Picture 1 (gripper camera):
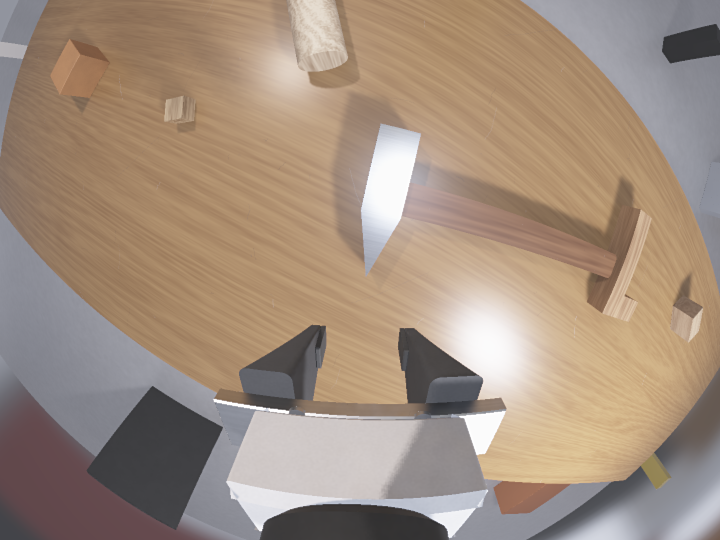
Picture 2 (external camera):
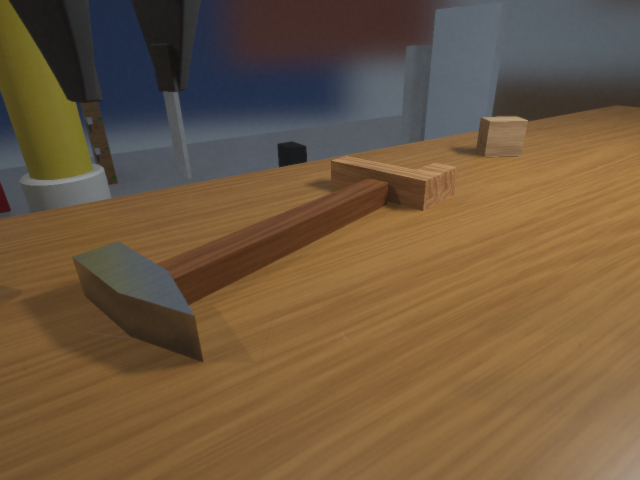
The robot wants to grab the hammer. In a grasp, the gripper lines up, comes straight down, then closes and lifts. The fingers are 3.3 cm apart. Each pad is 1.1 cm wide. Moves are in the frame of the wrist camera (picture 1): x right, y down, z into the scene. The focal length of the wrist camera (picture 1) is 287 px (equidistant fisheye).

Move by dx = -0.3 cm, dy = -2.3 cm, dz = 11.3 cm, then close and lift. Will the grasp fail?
Yes.

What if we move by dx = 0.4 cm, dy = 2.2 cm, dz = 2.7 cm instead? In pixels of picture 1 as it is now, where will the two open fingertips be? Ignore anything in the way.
(339, 361) and (398, 363)

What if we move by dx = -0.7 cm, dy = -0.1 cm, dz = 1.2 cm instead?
(315, 328) and (381, 330)

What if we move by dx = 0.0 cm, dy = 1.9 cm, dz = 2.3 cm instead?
(331, 360) and (391, 361)

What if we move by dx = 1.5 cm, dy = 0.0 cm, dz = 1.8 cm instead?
(359, 327) and (422, 328)

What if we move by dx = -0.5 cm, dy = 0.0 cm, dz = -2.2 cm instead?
(308, 347) and (394, 350)

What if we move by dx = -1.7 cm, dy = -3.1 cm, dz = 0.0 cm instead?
(288, 267) and (360, 269)

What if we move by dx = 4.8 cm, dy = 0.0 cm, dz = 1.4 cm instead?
(423, 328) and (482, 327)

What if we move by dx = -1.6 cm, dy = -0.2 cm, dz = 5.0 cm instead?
(310, 314) and (362, 316)
